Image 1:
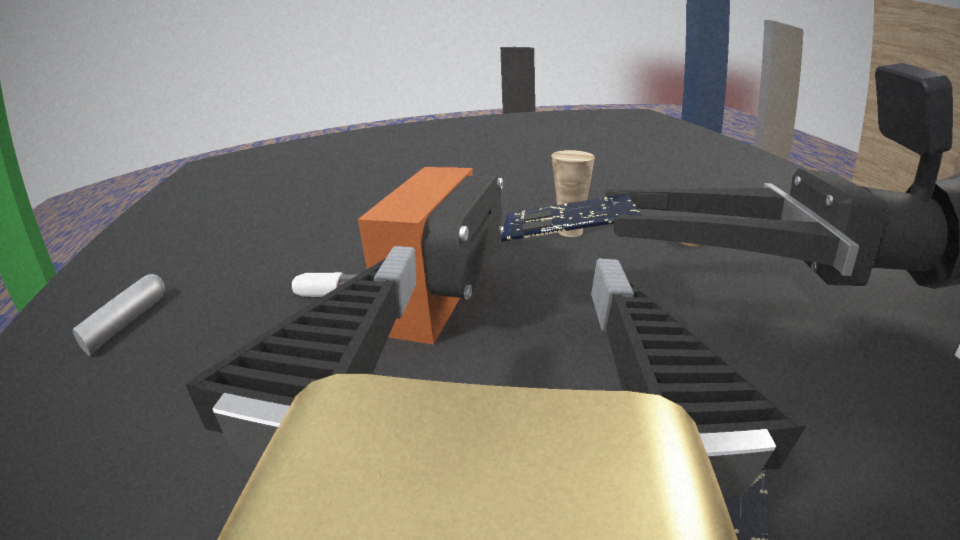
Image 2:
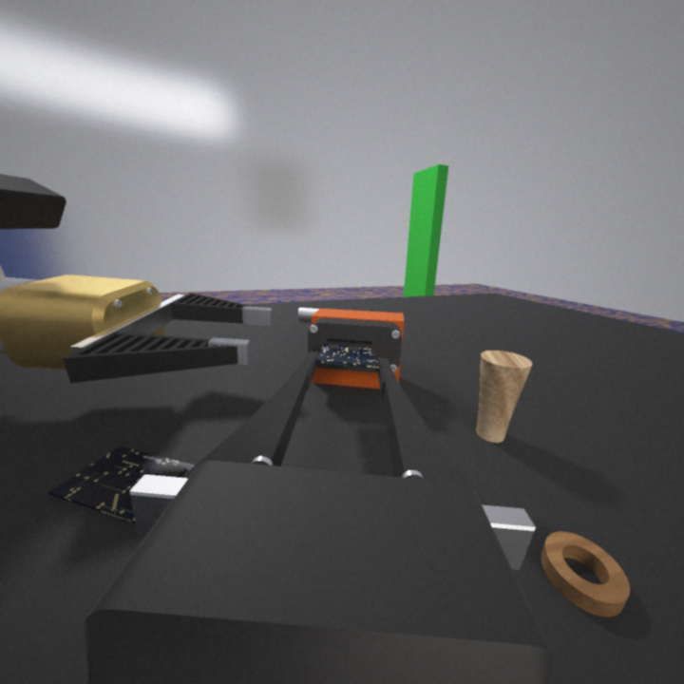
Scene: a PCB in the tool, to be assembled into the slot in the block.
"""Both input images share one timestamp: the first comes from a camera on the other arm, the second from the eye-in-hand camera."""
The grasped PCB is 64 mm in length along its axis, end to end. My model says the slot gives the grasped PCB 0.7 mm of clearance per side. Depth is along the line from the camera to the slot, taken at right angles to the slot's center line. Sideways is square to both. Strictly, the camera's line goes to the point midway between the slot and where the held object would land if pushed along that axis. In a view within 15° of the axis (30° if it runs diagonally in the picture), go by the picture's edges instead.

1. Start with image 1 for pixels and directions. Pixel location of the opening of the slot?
(481,225)

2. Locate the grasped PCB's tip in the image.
(504,226)

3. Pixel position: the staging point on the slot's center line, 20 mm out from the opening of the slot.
(521,228)

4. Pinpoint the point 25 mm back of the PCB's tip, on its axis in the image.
(555,218)

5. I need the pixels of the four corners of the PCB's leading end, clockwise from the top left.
(506,213), (507,216), (501,241), (500,238)

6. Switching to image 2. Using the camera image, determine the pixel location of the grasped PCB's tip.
(347,346)

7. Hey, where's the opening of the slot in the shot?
(349,341)

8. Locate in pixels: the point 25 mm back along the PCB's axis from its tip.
(347,351)

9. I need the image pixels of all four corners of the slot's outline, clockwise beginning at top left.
(326,338), (372,341), (372,345), (326,341)

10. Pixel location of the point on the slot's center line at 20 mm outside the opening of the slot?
(345,350)

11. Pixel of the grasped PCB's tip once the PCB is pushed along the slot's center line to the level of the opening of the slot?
(349,341)

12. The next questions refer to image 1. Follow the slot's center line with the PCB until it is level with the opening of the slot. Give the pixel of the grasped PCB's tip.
(481,225)

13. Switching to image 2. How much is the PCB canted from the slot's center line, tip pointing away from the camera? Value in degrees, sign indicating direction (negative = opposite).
14

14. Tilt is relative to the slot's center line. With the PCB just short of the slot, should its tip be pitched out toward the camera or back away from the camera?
Out toward the camera

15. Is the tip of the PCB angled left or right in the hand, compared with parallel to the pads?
Left

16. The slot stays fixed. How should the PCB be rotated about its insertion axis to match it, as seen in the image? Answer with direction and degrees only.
counterclockwise 4 degrees

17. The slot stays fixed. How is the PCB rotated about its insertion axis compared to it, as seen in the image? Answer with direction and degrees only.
clockwise 4 degrees

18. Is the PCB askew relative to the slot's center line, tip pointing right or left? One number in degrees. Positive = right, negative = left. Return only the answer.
-4

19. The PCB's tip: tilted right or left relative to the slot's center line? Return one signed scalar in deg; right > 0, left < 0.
-4

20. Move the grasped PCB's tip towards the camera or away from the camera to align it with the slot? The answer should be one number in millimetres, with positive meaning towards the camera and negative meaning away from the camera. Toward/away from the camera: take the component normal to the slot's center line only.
0

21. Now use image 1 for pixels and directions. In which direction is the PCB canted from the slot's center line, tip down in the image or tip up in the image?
Down

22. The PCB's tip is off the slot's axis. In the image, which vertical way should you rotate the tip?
Up
